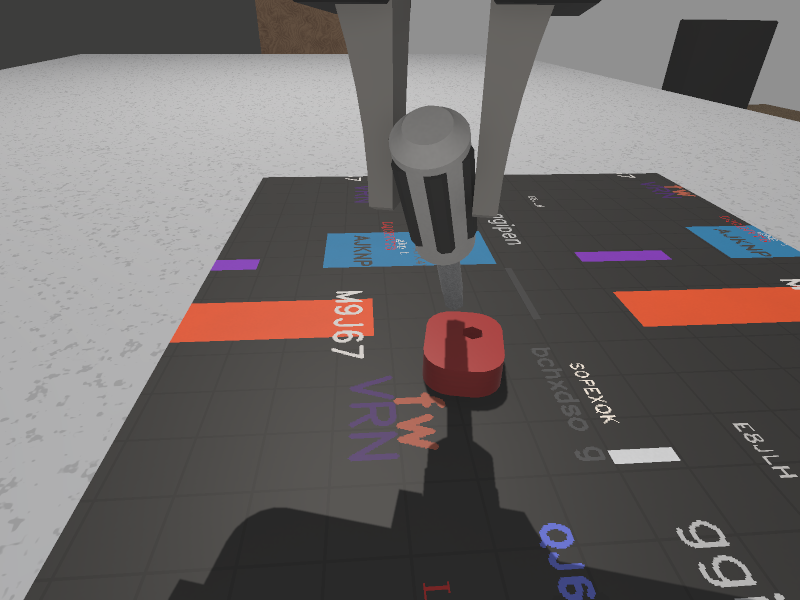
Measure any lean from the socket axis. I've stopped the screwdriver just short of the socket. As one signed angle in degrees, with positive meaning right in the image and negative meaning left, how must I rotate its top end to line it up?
4.8°
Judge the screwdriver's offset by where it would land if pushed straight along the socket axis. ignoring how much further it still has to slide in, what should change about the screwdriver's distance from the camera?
make it closer
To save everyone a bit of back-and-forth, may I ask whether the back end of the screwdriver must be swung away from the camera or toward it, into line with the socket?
Away
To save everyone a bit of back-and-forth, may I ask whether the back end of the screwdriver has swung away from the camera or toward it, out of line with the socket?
Toward
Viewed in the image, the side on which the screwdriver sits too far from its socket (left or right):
Left
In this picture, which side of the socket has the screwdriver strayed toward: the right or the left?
It has strayed toward the left.
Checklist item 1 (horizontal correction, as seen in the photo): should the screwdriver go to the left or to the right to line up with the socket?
Right
